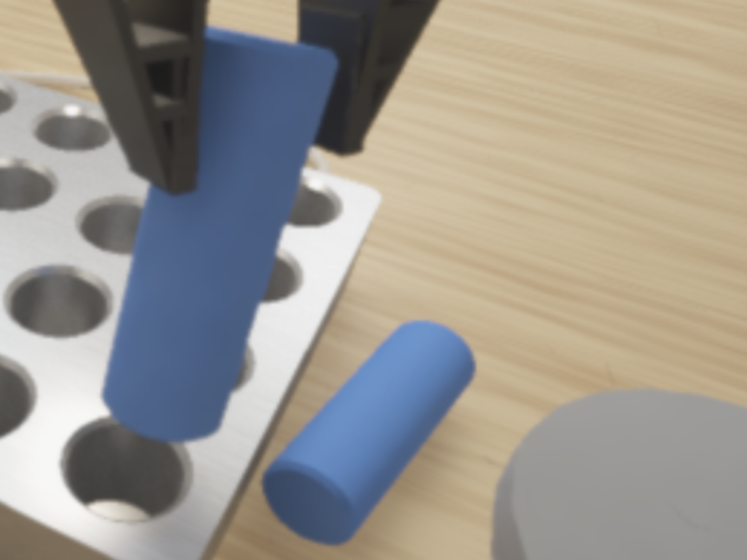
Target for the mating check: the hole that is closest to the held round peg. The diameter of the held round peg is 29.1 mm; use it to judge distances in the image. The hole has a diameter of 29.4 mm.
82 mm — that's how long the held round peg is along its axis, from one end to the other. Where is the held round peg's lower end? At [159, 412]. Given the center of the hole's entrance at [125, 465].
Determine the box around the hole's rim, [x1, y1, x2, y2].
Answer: [66, 419, 185, 515]
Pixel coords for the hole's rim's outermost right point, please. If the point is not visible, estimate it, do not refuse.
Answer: [185, 475]
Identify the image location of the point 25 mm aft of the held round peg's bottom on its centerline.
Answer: [186, 314]
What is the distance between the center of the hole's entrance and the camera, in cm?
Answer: 19.3 cm
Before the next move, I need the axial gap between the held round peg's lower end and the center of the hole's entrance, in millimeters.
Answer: 16.3
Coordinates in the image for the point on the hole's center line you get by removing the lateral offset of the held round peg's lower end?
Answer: [132, 422]
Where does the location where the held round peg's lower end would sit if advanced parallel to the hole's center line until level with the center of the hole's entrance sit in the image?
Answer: [151, 454]
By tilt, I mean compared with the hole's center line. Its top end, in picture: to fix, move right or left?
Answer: left
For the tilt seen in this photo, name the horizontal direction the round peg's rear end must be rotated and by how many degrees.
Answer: Left, 5°
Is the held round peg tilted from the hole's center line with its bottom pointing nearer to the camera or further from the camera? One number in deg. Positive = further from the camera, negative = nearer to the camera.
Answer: -21
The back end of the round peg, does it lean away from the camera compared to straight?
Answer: Yes
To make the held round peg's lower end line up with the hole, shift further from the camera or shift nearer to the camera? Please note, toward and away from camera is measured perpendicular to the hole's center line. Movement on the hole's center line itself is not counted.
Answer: nearer
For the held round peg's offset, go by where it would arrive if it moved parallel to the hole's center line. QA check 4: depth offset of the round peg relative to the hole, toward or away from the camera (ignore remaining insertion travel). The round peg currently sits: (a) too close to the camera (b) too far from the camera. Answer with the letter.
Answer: b
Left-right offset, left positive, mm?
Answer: -5.8 mm
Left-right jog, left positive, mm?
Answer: 5.8 mm
